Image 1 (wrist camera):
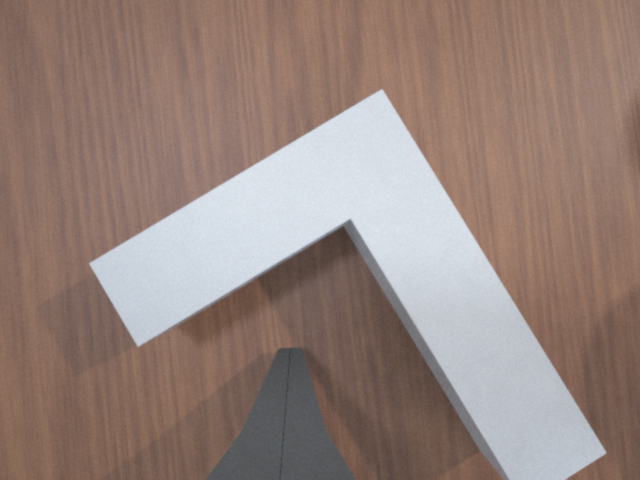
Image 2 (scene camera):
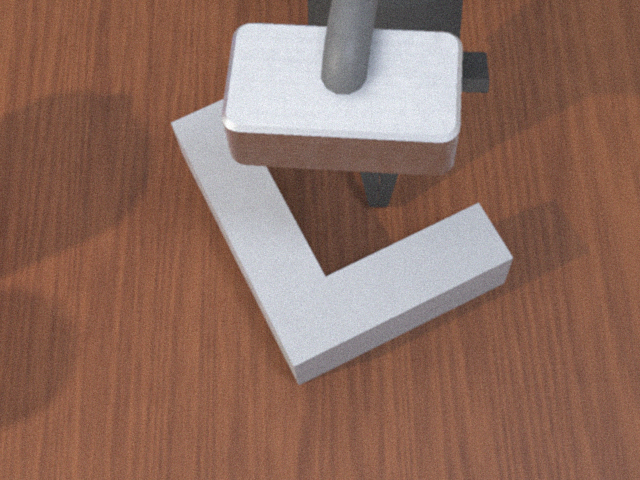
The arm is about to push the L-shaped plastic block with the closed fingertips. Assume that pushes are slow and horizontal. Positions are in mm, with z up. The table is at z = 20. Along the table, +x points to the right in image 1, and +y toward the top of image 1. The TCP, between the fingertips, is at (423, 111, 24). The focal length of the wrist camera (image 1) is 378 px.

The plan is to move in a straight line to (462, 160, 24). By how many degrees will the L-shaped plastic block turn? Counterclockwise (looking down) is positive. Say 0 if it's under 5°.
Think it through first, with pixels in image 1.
The push goes from (290, 351) to (398, 214).
In image 1, it goes mostly up.
The center of mass is at (361, 271). Projected to the push's height, it's at (357, 270).
The push's line passes through the center of mass.
Pushing up, through the center of mass, slides it with almost no turn.
Answer: 0

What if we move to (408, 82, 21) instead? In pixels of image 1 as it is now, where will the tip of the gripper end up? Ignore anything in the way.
(252, 426)

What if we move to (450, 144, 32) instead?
(367, 258)

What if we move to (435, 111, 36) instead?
(326, 360)
